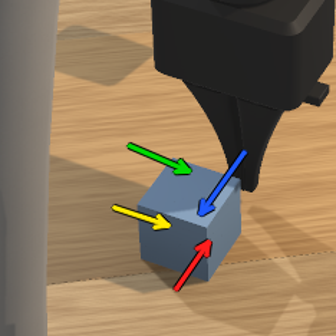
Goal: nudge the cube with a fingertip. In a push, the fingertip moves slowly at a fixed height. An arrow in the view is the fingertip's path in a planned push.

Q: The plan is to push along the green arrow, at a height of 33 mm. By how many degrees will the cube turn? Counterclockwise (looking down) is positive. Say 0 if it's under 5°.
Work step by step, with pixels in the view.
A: The push goes from (129, 145) to (188, 171).
In the view, it goes mostly right.
The center of mass is at (190, 219). Projected to the push's height, it's at (189, 201).
The push's line passes above the center of mass.
Pushing right, above the center of mass, turns it clockwise.
Answer: -23
